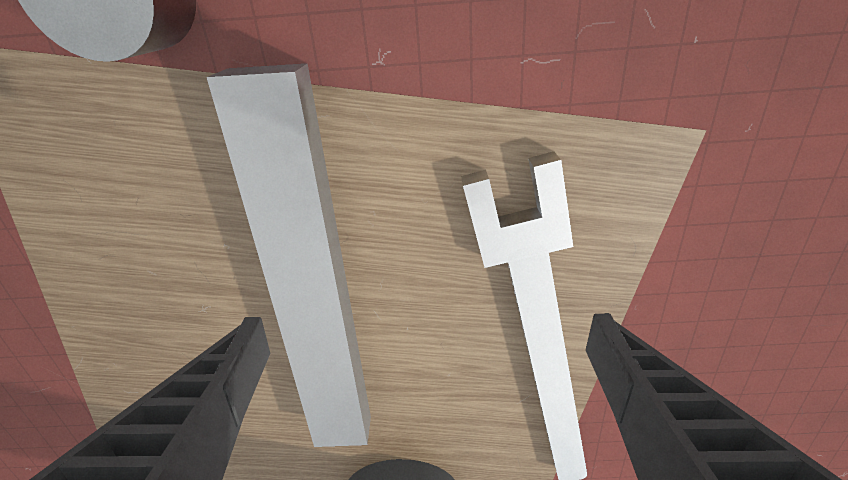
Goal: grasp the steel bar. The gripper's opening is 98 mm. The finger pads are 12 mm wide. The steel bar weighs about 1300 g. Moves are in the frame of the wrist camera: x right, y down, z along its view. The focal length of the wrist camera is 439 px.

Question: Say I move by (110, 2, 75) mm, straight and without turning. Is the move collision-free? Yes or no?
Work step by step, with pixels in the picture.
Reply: Path of the gripper's tip: (427, 333) to (657, 304)
Height above the table: 96 mm to 32 mm
Nothing is in the way.
Answer: Yes
